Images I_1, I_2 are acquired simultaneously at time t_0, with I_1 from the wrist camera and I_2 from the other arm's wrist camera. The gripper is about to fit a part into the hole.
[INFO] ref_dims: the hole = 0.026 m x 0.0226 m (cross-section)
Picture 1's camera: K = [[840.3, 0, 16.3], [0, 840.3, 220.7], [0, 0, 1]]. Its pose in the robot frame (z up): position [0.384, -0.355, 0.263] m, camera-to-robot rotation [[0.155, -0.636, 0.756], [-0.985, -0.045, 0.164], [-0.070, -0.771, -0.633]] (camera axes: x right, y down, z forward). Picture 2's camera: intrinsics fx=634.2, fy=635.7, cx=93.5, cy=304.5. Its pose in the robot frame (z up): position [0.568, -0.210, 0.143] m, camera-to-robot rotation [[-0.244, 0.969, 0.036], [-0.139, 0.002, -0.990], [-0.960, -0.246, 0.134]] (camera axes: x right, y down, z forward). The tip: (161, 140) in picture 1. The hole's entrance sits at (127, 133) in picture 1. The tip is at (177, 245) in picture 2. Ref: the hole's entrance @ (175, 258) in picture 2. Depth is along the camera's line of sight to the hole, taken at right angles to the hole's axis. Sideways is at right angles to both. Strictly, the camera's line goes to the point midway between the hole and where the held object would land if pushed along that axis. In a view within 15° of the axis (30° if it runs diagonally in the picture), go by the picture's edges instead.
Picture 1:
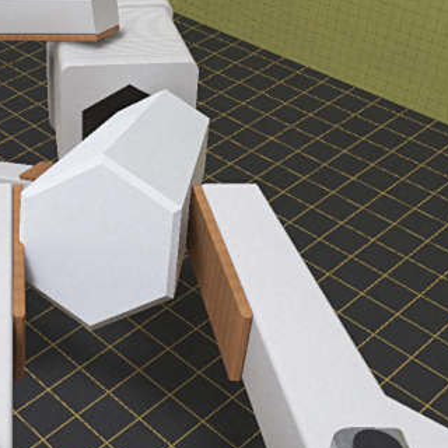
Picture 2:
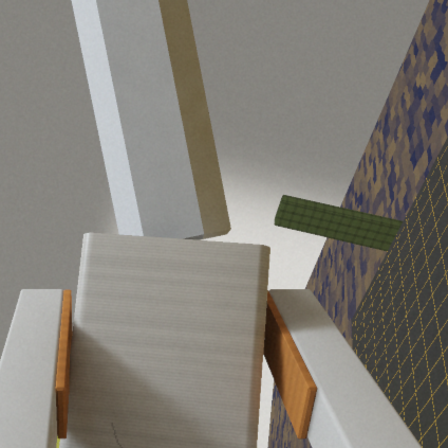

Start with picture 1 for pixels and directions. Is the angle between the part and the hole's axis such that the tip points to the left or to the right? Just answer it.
right
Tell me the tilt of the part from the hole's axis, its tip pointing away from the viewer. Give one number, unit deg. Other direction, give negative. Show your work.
Tip at (161, 140)
50 mm back along its center line: (136, 180)
If it were straight, that would be at (201, 251)
The difference has a component of 77.1 px toward the viewer
At about 4.54 px/mm, that's 77.1 / 4.54 = 17.0 mm
Its rear end leans asin(17.0 / 50) = 20° that way, so its tip points away from the viewer
So: 20
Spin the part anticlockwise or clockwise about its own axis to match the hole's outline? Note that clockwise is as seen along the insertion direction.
anticlockwise
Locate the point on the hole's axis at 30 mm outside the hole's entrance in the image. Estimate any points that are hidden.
(143, 191)
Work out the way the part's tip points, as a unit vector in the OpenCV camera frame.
[0.25, -0.24, 0.94]
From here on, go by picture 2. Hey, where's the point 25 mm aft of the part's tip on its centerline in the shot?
(155, 135)
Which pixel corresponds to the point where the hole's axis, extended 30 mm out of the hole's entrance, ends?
(187, 127)
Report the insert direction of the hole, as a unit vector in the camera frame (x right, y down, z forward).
[-0.11, 0.98, -0.15]
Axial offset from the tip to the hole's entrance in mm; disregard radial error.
5.0 mm
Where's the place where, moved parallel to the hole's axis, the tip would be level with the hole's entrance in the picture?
(175, 266)
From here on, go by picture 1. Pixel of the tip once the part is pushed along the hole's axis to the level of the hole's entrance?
(158, 132)
